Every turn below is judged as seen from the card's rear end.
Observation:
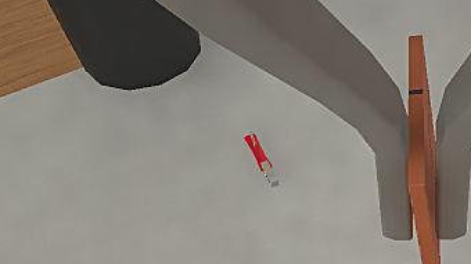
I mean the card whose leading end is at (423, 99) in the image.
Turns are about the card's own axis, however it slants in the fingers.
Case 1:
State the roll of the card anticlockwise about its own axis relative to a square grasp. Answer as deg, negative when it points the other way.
5.6
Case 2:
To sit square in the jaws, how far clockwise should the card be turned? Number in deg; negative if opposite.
5.6
